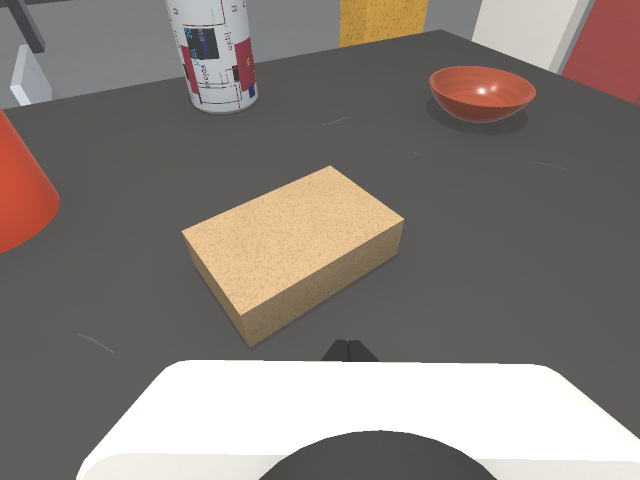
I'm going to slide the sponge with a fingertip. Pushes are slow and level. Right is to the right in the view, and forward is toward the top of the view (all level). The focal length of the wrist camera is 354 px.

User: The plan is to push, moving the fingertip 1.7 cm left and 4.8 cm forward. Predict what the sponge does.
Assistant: It slides along with almost no turn.

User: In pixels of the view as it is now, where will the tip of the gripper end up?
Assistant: (310, 261)
